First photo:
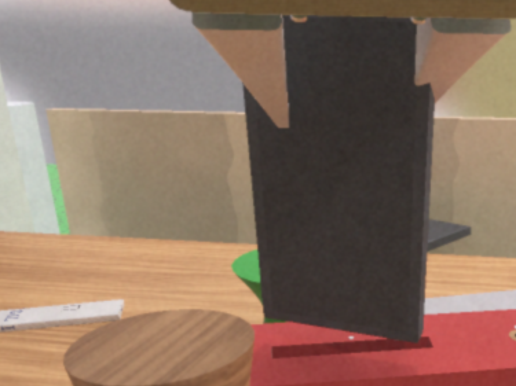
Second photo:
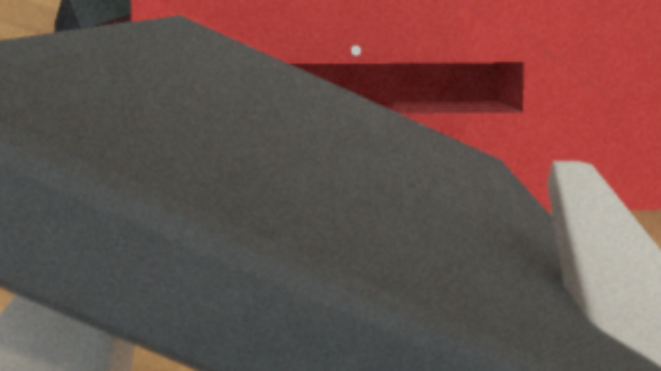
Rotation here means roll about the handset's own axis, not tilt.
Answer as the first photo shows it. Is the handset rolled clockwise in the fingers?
Yes
